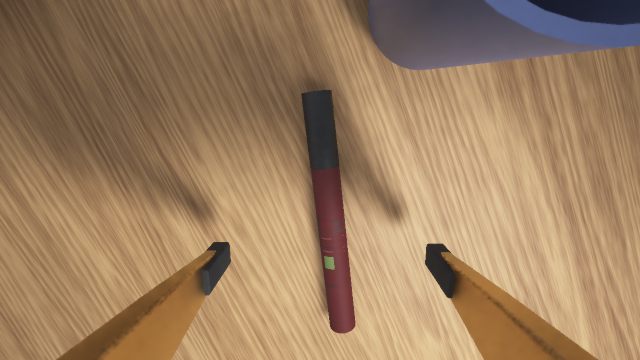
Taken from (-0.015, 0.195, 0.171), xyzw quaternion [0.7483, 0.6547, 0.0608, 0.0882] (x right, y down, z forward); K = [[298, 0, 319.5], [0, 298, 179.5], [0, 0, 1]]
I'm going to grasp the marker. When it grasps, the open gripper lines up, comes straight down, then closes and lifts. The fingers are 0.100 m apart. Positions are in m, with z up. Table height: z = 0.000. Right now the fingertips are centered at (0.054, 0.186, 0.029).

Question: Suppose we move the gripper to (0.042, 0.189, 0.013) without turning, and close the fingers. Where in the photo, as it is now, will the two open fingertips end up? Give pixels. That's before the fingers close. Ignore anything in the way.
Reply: (240, 219) and (420, 220)

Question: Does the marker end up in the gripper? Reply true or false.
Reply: false
